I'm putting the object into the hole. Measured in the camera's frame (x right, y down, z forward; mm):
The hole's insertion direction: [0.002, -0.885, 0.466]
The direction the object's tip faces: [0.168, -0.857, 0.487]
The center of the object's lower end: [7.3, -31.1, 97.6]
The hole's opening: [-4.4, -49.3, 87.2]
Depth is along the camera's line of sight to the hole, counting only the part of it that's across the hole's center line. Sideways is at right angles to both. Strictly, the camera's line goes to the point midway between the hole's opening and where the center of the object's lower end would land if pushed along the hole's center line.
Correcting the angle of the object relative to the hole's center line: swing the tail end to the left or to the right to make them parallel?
Right
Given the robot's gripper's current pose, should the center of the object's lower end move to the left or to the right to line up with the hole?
Left
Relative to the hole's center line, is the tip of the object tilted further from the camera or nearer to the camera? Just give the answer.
Further
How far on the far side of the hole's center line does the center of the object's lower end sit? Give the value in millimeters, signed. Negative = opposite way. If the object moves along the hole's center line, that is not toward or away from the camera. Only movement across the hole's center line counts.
+17.9
